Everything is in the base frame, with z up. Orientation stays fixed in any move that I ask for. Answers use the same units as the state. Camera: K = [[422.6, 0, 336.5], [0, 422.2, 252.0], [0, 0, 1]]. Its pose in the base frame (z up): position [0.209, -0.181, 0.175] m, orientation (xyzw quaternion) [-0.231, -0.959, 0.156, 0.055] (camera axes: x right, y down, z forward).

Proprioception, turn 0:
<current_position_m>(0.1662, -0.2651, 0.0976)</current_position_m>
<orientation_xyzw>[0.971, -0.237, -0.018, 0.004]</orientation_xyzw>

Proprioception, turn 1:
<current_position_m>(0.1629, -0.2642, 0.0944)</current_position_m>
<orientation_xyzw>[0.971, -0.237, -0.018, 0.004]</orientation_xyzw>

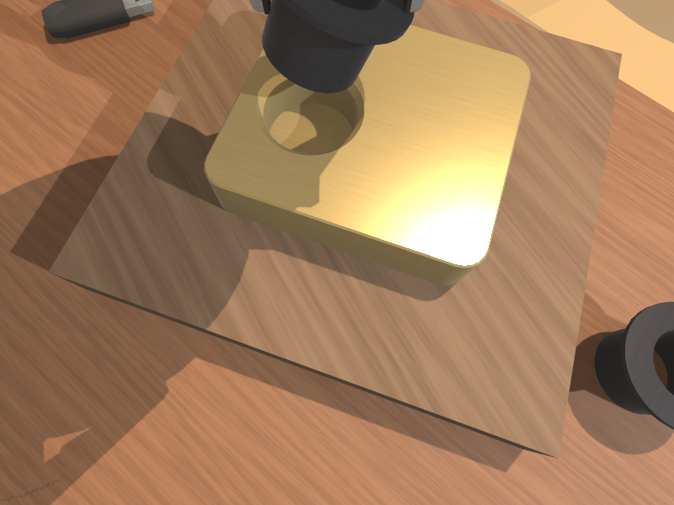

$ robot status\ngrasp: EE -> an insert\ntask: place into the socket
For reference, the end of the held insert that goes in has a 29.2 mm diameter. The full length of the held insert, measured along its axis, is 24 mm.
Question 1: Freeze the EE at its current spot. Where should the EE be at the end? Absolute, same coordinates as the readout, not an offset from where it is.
(0.1629, -0.2642, 0.0944)
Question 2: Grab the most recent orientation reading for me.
[0.971, -0.237, -0.018, 0.004]
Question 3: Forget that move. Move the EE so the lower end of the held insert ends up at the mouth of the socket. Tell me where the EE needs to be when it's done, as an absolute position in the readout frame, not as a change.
(0.1675, -0.2567, 0.0812)
